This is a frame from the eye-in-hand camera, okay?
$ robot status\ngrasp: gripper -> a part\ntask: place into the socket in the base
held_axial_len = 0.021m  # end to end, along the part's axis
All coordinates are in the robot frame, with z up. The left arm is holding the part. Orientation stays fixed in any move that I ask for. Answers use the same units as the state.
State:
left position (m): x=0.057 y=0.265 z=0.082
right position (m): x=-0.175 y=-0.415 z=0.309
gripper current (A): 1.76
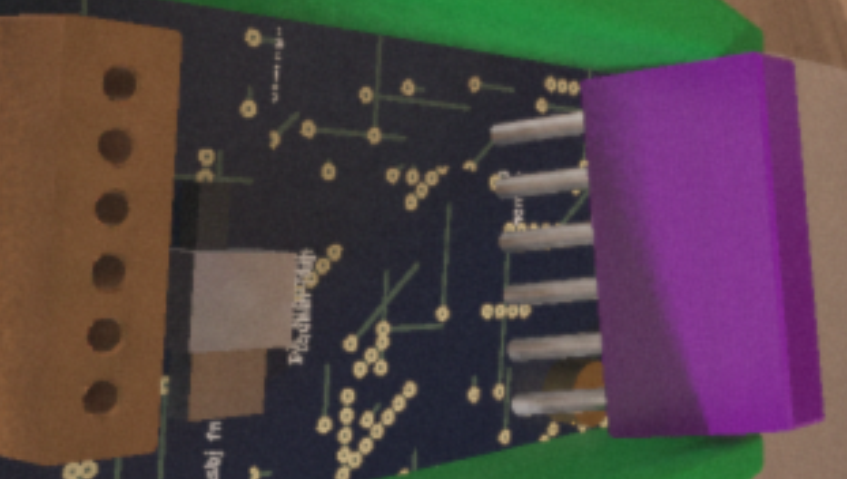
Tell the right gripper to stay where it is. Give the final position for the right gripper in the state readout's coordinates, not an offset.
x=-0.175 y=-0.415 z=0.309
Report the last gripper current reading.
1.76 A
